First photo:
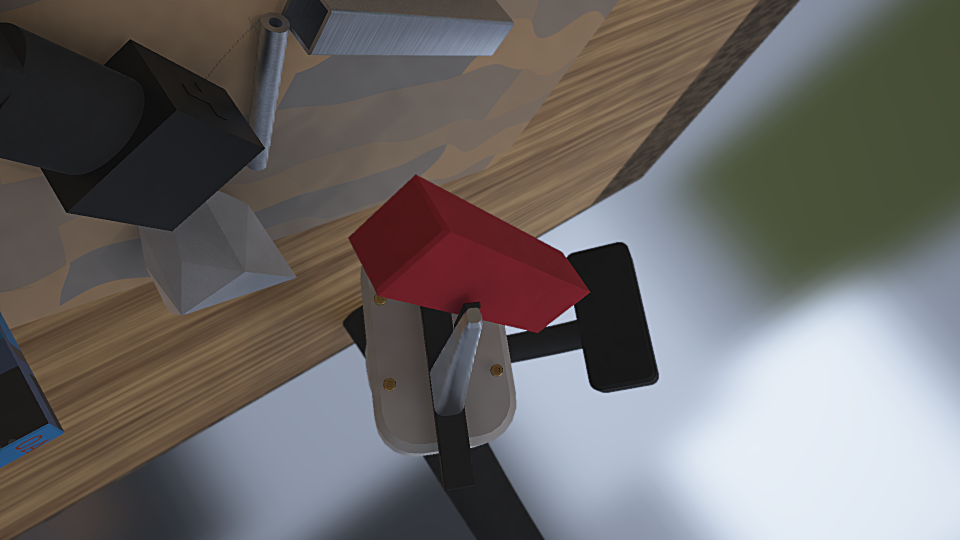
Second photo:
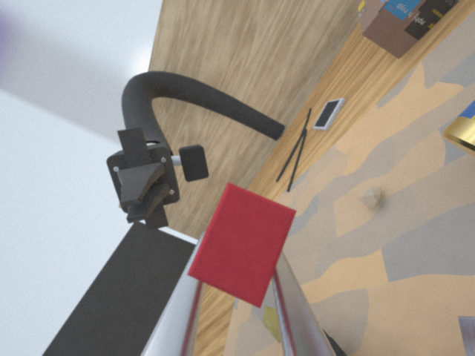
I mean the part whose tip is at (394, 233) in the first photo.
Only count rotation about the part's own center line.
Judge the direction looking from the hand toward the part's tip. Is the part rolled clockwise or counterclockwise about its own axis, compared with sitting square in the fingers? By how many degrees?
23 degrees clockwise
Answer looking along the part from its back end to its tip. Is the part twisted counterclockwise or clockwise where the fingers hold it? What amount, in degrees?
23 degrees clockwise
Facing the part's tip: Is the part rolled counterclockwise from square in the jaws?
Yes
